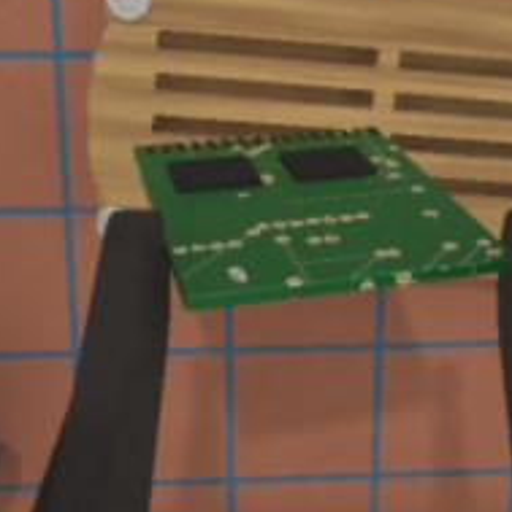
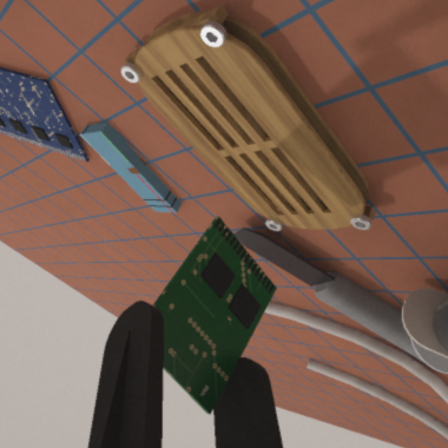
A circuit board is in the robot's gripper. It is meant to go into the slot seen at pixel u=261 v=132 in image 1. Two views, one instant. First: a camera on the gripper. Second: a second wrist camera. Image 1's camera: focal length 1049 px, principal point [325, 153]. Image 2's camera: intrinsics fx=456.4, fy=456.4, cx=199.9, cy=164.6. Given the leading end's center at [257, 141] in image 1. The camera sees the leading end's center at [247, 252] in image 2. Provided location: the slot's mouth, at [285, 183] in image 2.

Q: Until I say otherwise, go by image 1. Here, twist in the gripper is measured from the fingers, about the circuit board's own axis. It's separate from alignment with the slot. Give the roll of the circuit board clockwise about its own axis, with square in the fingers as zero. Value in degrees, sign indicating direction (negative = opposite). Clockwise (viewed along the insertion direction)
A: 0
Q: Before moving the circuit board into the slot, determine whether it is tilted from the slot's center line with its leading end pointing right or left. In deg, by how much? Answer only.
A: left, 11°
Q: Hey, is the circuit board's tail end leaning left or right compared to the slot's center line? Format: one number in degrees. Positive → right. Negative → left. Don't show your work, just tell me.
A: 11
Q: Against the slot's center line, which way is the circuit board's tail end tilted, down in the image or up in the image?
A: down
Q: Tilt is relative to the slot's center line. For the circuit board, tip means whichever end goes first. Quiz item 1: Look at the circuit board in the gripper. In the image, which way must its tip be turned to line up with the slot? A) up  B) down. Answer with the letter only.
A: B
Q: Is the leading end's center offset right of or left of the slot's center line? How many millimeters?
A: left, 1.1 mm
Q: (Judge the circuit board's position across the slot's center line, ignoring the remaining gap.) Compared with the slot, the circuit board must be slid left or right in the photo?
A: Right
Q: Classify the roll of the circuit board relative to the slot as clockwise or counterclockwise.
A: counterclockwise
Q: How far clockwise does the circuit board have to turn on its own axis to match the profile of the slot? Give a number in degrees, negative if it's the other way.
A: 6
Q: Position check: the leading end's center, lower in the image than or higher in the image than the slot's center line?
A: higher
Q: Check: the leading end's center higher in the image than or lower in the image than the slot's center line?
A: higher
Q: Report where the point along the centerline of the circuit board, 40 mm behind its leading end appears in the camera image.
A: [344, 263]
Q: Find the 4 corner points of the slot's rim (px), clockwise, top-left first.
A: [152, 114], [370, 131], [367, 150], [151, 134]
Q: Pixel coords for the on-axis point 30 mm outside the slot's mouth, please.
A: [267, 192]
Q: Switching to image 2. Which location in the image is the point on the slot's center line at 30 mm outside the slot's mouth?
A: [254, 260]
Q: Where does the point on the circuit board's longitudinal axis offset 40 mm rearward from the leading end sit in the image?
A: [181, 361]
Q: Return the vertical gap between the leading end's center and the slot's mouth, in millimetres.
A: 26.5 mm
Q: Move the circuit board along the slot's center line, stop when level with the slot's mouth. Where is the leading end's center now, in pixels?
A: [274, 188]
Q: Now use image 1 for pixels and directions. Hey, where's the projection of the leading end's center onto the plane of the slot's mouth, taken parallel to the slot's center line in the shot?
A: [254, 95]
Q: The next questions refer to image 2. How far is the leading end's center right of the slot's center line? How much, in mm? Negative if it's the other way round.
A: -2.9
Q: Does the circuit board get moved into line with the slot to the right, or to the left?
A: right
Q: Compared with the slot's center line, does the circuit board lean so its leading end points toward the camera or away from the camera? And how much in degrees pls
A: away, 9°
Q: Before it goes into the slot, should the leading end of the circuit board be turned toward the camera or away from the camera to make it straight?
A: toward
